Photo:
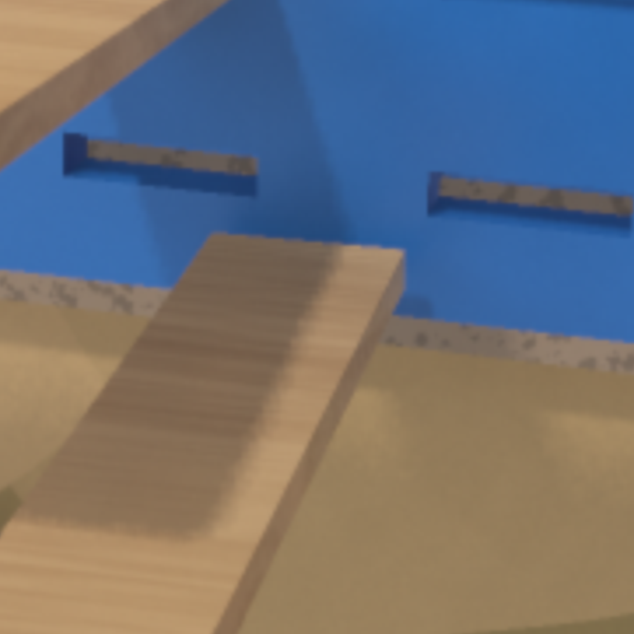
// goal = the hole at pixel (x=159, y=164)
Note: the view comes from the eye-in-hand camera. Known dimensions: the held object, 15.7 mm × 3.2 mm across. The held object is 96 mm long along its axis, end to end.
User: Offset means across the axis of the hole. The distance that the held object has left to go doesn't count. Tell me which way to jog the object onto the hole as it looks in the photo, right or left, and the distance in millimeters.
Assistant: Left, 13 millimeters

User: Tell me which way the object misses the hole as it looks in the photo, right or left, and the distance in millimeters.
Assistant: Right, 13 millimeters

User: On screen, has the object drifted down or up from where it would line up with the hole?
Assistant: Down

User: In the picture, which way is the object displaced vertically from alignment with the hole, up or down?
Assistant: Down

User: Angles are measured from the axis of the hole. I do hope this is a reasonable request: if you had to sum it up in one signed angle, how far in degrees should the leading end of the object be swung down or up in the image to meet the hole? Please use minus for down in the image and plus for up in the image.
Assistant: -7°

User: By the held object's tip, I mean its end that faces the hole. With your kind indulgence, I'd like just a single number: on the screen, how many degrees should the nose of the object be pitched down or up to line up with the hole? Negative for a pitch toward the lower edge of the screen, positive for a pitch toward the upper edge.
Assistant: -7°

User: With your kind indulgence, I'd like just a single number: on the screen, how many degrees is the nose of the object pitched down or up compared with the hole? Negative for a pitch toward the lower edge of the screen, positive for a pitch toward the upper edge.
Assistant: +7°
